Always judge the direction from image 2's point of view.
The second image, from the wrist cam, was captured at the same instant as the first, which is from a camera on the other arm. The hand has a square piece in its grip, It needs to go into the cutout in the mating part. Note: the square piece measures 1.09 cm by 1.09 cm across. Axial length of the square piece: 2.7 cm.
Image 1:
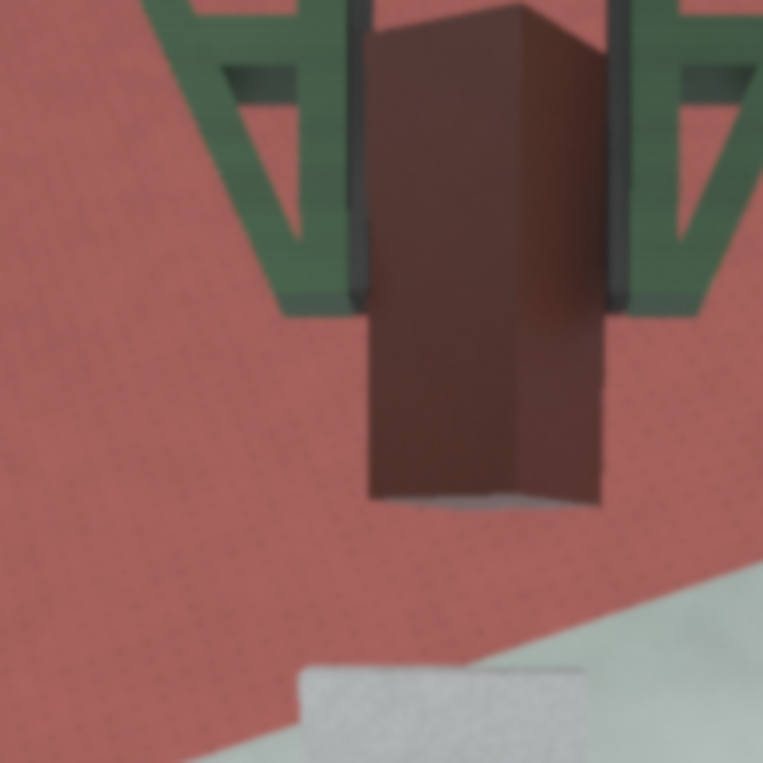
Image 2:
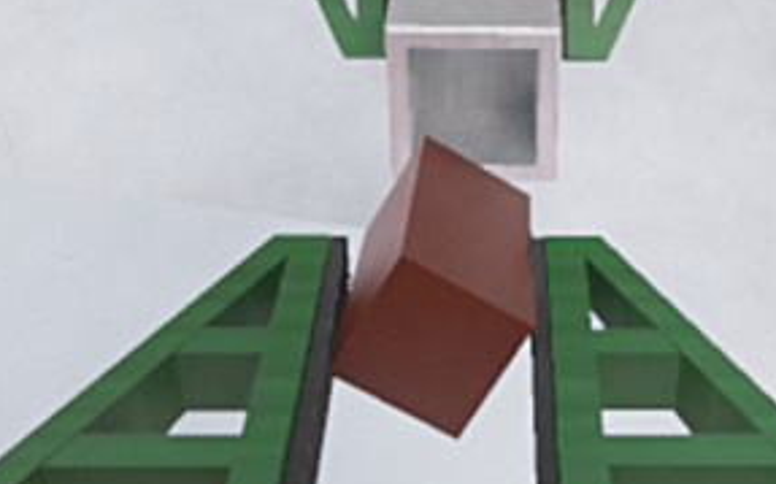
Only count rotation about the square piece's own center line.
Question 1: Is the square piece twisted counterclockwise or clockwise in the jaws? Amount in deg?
Clockwise, 31°
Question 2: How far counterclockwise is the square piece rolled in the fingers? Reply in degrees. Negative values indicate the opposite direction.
-31
